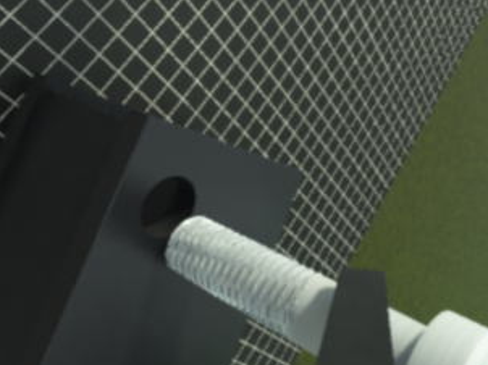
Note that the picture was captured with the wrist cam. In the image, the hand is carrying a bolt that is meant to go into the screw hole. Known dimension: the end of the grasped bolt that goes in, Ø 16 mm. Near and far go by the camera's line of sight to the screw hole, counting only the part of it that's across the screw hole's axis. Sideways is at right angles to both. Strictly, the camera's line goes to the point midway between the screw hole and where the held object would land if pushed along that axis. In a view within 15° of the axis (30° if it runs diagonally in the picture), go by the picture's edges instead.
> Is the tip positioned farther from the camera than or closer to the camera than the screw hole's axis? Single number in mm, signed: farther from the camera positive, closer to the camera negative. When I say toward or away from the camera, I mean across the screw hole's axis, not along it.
10.8
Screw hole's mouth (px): (169, 206)
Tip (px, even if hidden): (189, 243)
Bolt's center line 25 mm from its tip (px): (254, 278)
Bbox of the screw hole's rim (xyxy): [140, 175, 195, 237]
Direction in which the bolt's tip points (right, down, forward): [-0.81, -0.21, 0.55]
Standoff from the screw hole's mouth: 2.5 mm
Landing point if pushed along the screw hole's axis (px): (183, 240)
